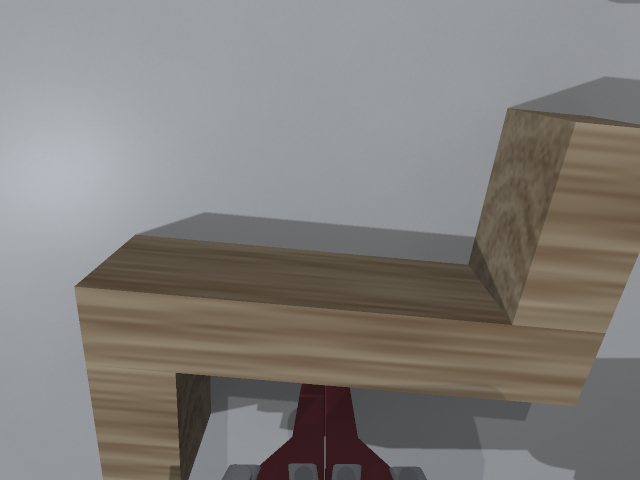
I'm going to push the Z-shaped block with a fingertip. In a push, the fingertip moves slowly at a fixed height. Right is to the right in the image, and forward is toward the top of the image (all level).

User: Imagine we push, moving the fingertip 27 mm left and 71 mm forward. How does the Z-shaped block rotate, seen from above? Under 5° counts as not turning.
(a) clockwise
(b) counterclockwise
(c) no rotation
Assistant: a

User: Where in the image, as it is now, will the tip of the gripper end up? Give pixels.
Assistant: (215, 161)

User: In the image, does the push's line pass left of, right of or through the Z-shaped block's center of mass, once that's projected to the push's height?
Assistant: Left of it
